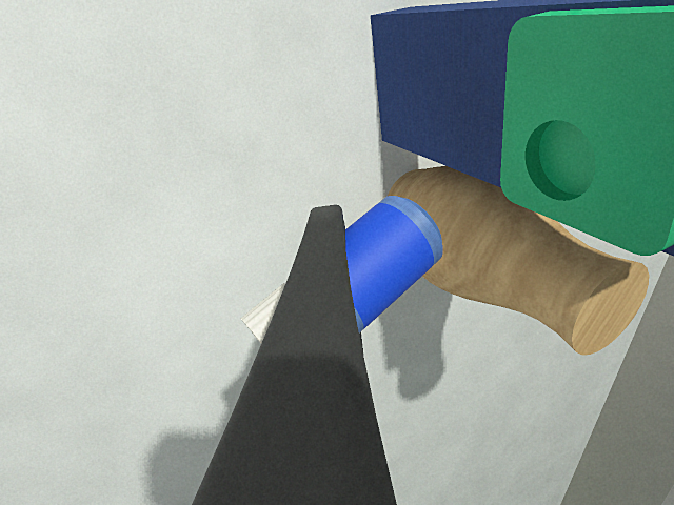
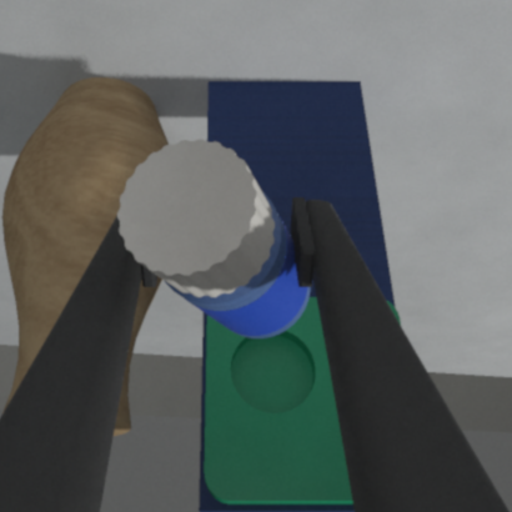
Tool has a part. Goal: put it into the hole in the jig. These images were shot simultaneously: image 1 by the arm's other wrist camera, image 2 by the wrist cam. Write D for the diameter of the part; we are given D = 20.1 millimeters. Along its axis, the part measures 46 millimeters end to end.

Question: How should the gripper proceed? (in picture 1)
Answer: Swing the part's back end 18° up in the image, pivoting on its leading end. Move the part 0.20 cm up in the image and 0.60 cm towards the camera. Then slide it straight in.
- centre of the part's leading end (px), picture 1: [416, 224]
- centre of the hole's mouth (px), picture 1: [557, 161]
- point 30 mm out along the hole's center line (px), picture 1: [466, 196]
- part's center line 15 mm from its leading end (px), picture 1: [372, 262]
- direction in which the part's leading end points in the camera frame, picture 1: [0.74, -0.61, 0.27]
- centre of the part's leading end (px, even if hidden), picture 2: [261, 288]
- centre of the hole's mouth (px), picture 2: [273, 369]
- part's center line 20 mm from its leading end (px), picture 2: [235, 260]
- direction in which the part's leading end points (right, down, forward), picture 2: [0.26, 0.38, 0.89]
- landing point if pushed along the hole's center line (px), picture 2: [253, 353]
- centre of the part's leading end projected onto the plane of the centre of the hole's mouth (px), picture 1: [543, 174]
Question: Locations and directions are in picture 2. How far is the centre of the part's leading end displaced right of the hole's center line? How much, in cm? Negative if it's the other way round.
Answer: -0.56
